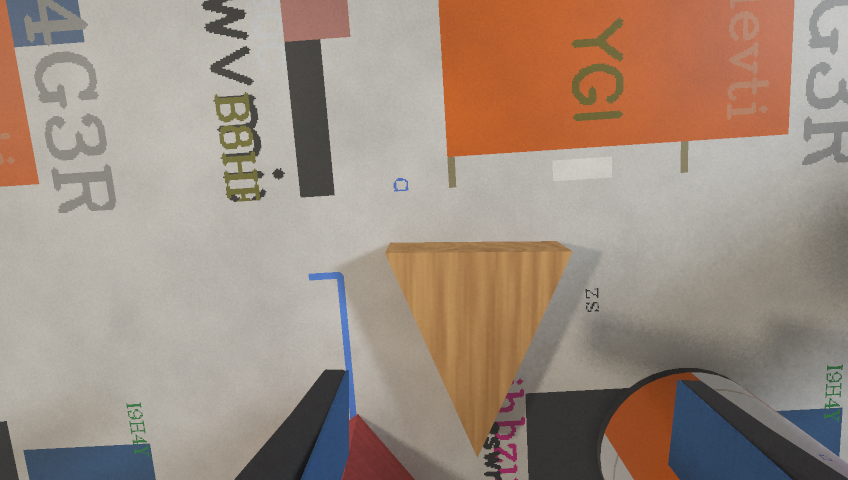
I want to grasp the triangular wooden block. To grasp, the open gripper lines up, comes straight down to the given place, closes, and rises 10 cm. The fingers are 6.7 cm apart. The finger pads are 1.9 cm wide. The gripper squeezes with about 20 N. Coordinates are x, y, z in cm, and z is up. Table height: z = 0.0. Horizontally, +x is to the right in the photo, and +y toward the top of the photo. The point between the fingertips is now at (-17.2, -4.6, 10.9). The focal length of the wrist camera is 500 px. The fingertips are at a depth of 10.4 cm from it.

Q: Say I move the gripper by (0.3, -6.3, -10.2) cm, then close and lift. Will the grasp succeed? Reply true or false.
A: true

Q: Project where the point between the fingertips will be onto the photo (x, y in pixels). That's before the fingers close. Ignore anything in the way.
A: (476, 434)

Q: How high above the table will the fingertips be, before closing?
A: 0.7 cm
